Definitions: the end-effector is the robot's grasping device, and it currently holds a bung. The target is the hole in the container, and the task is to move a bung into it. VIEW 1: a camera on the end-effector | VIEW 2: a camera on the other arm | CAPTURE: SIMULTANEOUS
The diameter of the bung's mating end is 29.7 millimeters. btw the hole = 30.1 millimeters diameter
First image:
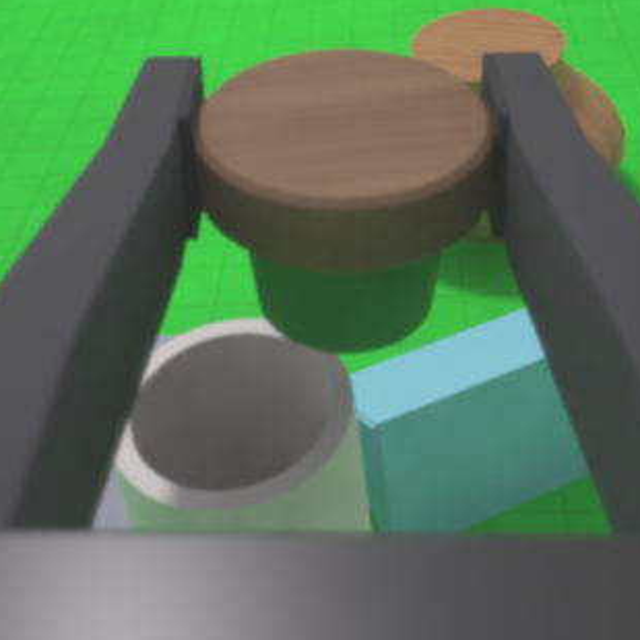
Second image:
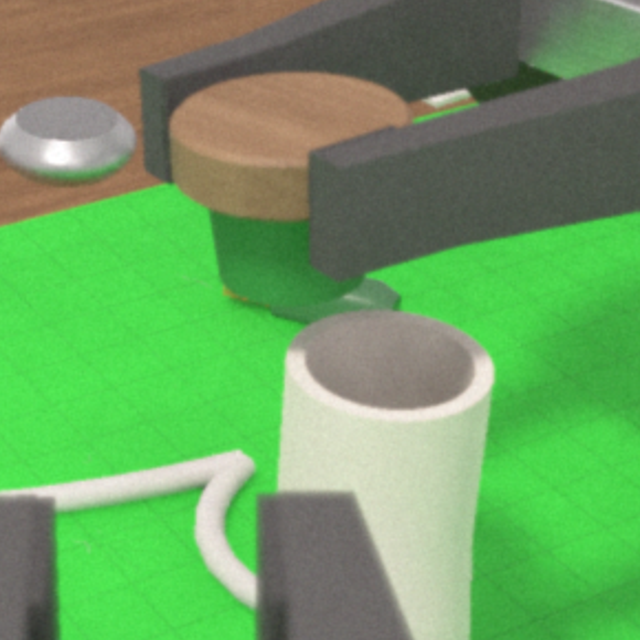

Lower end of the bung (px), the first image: (345, 291)
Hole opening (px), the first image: (231, 405)
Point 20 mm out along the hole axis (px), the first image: (211, 298)
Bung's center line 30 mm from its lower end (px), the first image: (342, 117)
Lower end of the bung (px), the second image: (292, 272)
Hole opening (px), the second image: (389, 362)
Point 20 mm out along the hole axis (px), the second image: (399, 265)
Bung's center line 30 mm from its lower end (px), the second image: (290, 116)
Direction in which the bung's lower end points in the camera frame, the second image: [0.06, 0.88, 0.47]
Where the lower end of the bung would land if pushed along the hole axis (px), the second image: (288, 330)
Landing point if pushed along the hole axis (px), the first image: (353, 354)
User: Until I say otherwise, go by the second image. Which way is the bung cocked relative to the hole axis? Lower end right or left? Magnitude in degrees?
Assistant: Right, 4°
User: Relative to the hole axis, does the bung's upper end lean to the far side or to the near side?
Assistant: Far side
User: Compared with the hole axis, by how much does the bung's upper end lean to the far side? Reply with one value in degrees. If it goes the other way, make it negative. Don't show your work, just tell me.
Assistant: 3
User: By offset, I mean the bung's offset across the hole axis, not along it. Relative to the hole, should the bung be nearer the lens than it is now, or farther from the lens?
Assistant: Nearer
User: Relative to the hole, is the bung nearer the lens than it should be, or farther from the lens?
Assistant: Farther
